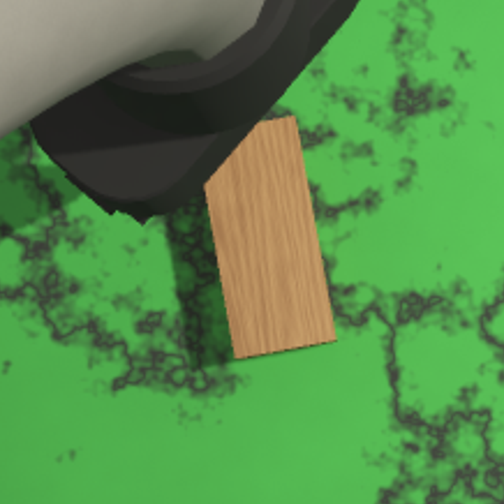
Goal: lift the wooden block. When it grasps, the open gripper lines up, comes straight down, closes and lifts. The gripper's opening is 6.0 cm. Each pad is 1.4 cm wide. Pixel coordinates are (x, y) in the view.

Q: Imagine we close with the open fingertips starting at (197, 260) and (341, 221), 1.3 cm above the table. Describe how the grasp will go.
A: It's held firmly, and lifts cleanly.
